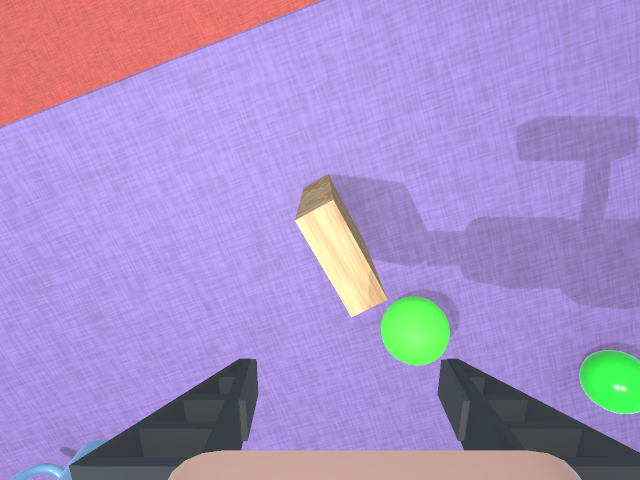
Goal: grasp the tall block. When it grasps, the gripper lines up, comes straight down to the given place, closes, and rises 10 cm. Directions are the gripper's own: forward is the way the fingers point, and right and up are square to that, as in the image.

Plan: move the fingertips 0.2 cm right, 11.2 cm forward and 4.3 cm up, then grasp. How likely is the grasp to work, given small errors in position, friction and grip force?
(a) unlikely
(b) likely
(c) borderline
a

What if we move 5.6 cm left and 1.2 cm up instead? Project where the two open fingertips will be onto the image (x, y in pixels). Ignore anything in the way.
(82, 344) and (269, 344)

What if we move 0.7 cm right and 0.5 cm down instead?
(279, 388) and (458, 389)

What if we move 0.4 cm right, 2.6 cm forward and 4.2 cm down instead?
(280, 421) and (420, 421)

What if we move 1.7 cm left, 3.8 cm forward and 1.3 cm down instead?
(233, 346) and (370, 347)
